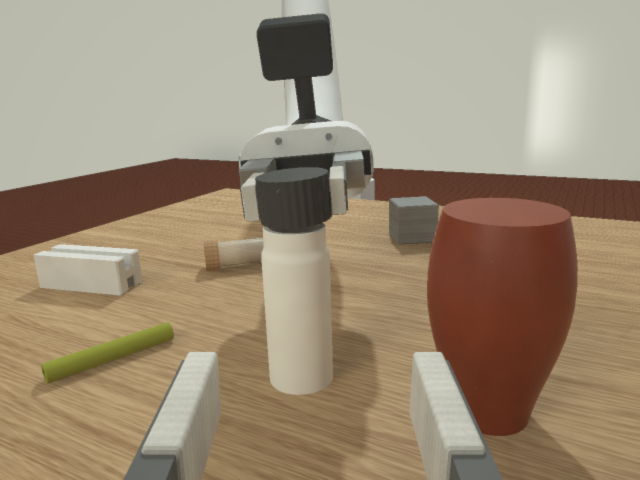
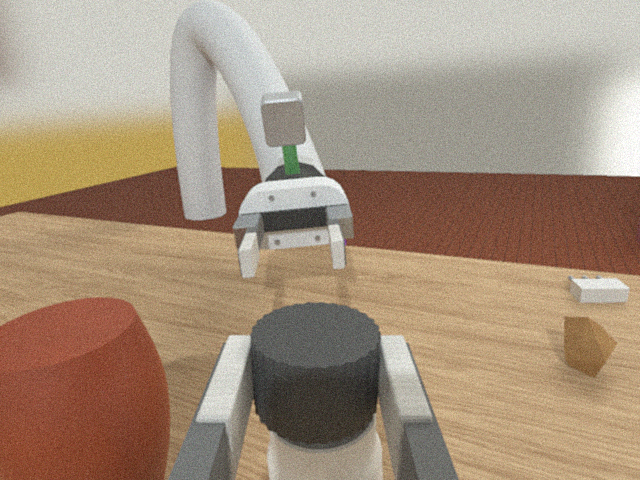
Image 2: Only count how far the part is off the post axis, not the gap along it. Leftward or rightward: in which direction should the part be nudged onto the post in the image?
Rightward
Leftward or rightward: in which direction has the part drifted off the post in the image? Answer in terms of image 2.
Leftward
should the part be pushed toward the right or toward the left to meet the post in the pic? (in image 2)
toward the right
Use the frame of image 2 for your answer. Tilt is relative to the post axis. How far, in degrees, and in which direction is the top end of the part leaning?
3.4° to the right
